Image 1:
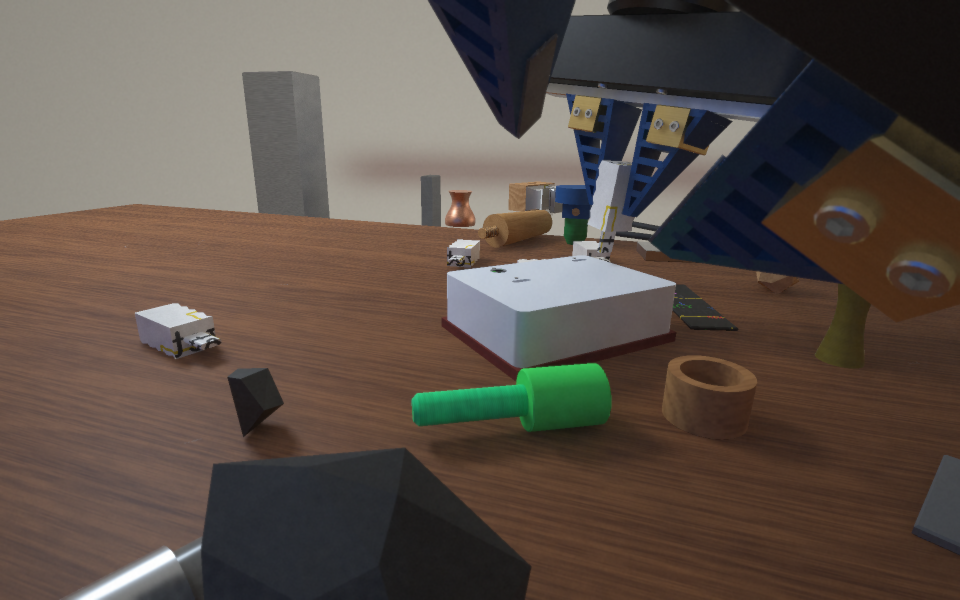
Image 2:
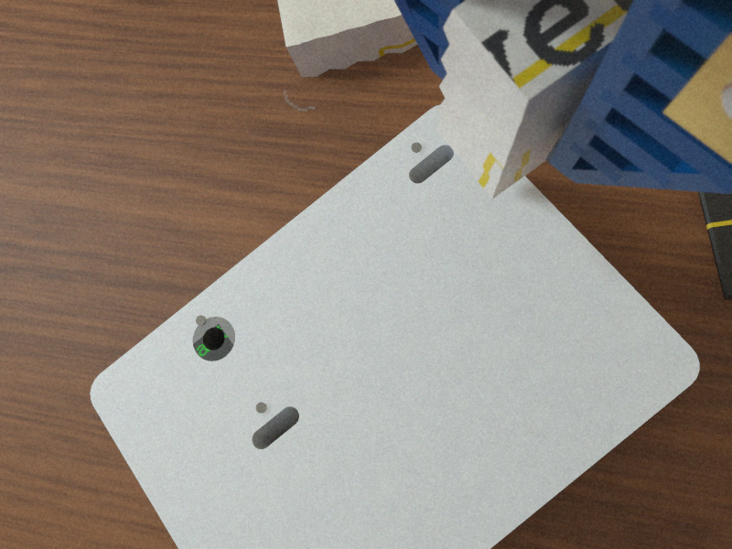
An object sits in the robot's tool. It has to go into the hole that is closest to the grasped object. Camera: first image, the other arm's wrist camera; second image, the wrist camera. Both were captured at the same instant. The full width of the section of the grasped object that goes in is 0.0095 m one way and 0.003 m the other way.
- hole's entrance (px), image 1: (579,260)
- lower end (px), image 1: (604,251)
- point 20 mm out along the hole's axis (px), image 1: (582,224)
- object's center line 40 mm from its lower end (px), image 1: (620,179)
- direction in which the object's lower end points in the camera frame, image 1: [-0.11, 0.91, 0.39]
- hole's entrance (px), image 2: (431,164)
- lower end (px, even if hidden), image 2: (500,159)
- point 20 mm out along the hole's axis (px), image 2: (420,115)
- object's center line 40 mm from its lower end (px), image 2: (540,47)
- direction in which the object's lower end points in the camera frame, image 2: [0.08, 0.18, 0.98]
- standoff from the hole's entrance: 6.0 mm
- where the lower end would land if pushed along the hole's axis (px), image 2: (500,172)
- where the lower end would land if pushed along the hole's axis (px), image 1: (603,262)
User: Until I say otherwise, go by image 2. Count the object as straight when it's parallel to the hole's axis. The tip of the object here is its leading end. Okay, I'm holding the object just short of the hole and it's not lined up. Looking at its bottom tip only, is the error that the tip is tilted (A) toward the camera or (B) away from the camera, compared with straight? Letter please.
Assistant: B
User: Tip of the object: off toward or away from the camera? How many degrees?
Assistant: Away, 4.7°
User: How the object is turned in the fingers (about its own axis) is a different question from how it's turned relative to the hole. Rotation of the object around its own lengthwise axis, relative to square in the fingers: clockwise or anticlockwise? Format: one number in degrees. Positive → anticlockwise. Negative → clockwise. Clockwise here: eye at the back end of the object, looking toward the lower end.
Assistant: -12.6
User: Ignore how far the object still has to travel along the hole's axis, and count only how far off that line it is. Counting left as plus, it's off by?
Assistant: -12.9 mm
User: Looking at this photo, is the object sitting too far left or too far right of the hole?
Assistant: It's sitting too far right.
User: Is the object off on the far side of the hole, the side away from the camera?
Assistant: No
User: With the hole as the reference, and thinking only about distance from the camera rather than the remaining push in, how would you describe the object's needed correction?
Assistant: Further from the camera
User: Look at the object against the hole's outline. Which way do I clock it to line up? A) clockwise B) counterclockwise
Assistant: B
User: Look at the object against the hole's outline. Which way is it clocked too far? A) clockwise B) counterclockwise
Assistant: A
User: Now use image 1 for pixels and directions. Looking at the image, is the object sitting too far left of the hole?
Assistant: No
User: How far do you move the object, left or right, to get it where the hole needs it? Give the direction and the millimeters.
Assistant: 13.2 mm left
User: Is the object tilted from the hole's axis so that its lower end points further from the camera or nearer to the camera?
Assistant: further
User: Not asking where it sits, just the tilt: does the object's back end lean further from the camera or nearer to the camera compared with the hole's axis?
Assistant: nearer
